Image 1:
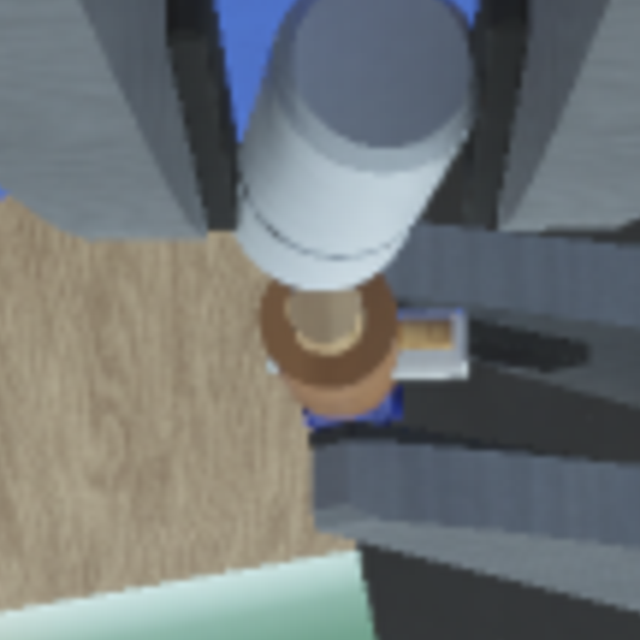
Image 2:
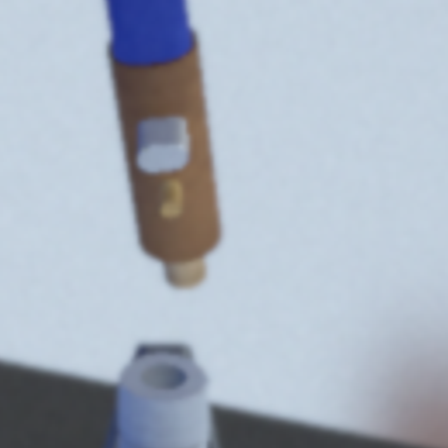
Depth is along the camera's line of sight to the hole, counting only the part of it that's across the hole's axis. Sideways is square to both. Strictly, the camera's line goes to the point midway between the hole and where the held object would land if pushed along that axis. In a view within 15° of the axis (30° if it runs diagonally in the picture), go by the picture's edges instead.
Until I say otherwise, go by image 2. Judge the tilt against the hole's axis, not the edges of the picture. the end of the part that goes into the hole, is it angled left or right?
right

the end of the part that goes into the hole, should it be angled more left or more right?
left

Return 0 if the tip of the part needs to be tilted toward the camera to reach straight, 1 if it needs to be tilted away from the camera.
0

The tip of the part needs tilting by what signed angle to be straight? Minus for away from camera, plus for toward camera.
+11°

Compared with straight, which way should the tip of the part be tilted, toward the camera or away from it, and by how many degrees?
Toward the camera, 11°

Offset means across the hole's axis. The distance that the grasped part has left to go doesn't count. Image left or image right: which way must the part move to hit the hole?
Image left

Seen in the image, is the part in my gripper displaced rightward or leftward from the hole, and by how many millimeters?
Rightward, 2.4 mm

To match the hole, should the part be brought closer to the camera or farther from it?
Farther
